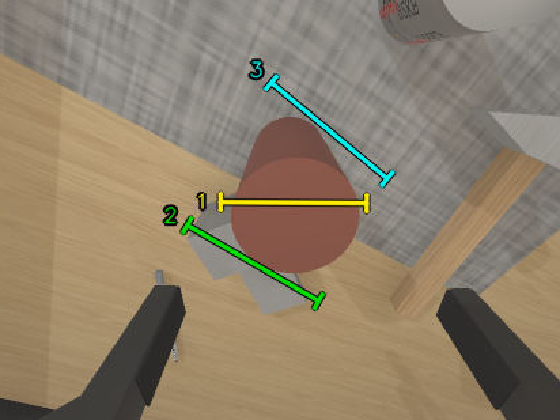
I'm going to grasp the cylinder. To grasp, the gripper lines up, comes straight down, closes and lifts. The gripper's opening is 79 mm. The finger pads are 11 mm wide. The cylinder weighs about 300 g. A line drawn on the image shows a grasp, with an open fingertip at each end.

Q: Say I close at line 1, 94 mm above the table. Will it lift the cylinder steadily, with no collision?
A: Yes.
